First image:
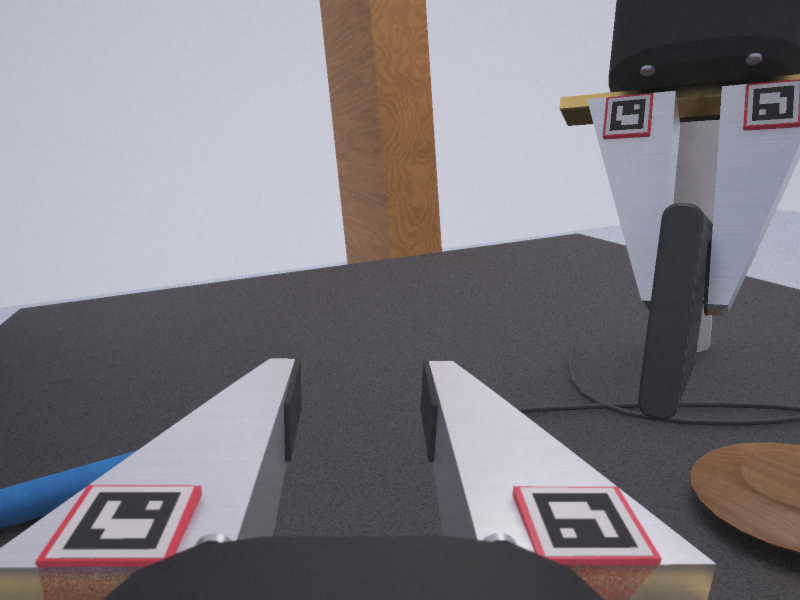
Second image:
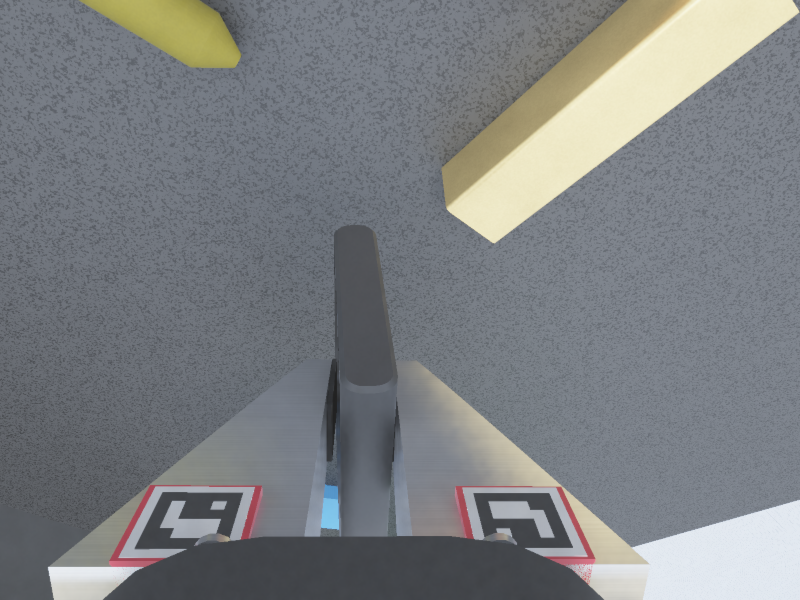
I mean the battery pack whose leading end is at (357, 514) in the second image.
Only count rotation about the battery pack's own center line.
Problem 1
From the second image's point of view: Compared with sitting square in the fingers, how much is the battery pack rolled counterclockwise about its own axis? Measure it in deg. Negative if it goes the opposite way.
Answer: +4

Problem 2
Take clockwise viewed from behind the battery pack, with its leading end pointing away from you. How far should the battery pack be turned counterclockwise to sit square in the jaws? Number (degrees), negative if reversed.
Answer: -4

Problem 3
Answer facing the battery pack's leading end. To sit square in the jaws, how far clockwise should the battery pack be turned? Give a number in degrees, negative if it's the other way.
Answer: -4
